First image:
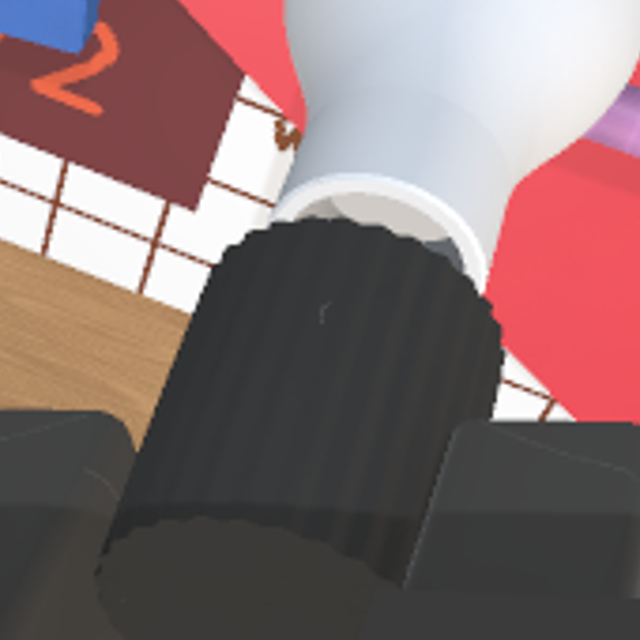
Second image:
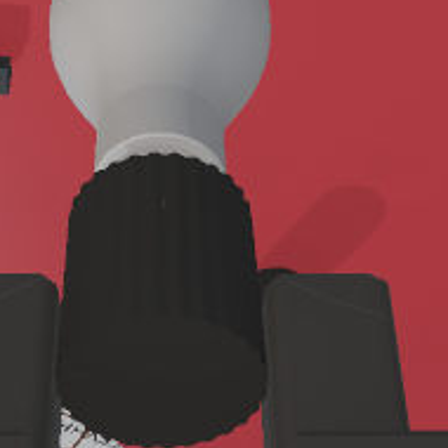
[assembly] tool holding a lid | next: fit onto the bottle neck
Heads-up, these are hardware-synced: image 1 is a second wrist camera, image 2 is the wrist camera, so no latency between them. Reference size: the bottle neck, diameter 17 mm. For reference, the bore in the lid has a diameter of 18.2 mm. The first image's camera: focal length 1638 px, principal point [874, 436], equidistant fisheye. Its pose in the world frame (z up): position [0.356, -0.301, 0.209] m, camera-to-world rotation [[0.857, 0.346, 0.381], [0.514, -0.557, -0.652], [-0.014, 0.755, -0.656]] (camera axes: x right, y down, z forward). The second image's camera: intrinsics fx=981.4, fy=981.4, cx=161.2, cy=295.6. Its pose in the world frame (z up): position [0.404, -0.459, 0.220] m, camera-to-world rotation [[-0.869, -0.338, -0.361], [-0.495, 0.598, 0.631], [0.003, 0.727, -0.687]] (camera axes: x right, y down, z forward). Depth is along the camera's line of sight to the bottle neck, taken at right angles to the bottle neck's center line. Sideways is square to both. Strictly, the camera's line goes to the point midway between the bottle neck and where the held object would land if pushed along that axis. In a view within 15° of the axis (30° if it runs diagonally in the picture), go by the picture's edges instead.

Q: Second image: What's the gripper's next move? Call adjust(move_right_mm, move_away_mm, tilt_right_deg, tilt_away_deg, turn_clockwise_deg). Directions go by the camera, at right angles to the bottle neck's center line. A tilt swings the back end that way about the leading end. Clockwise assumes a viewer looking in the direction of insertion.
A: adjust(0.0, 0.1, 0, 0, 0)
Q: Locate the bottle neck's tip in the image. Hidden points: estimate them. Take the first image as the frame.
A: [373, 264]
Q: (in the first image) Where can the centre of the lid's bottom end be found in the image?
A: [352, 333]
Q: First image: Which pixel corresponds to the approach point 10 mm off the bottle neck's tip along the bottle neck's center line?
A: [342, 363]
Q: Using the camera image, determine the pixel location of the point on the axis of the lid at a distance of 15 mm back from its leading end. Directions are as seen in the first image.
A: [301, 499]
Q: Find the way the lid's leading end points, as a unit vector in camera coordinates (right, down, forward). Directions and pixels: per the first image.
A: [0.02, -0.76, 0.65]
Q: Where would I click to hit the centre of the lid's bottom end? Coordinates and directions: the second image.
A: [160, 224]
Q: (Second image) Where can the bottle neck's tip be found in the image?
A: [160, 188]
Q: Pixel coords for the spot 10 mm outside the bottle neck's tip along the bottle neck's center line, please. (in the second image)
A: [160, 242]
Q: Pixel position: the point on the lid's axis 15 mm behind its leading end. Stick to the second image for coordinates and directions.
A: [161, 315]
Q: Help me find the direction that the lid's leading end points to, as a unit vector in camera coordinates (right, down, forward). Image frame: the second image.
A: [-0.01, -0.72, 0.69]
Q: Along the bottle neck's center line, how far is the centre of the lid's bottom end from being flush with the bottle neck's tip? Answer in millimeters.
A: 7 mm
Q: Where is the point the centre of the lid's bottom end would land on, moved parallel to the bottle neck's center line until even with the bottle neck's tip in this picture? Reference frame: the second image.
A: [160, 187]
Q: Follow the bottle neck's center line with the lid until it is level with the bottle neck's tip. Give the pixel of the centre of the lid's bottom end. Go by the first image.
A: [374, 265]
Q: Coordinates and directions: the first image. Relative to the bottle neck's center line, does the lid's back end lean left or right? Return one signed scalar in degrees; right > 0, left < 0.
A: 0
